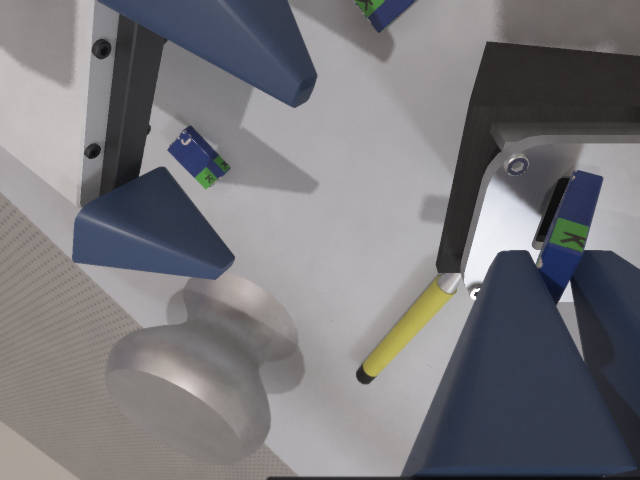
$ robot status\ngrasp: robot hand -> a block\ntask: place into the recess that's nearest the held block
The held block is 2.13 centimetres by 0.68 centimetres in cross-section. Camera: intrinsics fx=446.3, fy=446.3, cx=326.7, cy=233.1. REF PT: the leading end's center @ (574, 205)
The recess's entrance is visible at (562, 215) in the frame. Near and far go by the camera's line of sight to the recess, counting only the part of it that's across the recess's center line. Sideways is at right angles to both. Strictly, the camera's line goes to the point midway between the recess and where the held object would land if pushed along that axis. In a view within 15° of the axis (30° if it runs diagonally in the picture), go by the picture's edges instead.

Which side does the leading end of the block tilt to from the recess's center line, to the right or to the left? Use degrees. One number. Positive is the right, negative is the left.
25
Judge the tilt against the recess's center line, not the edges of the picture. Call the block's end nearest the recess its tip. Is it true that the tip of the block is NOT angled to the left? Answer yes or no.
yes
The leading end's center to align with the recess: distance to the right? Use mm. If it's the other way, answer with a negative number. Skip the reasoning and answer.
-3.7
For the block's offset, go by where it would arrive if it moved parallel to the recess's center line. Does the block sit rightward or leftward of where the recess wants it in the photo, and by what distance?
Rightward, 3.7 mm
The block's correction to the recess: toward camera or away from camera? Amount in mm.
Away from camera, 5.8 mm.
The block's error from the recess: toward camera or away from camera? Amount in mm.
Toward camera, 5.8 mm.
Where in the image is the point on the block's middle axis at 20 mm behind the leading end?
(558, 252)
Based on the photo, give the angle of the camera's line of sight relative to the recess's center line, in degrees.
45
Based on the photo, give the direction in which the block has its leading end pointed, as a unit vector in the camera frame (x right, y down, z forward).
[0.52, -0.58, 0.62]
